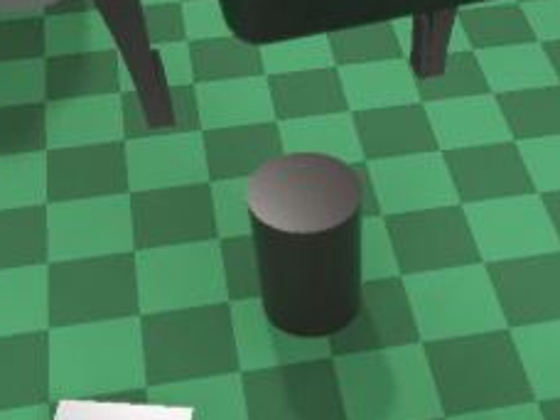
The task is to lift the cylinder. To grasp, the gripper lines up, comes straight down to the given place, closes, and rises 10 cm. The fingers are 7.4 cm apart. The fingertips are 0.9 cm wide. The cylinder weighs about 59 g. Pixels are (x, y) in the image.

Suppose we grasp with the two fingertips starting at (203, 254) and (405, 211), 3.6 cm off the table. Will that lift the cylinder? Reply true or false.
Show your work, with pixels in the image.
Way in: clear.
The fingers overlap it by 1.9 cm from their tips.
Width at the pads: 3.8 cm
Once gripped, the pads press on it head-on.
Weight: about 59 g
Center of mass: (308, 248), 0.1 cm horizontally from the middle of where it's gripped
The pads can hold that.
Answer: true
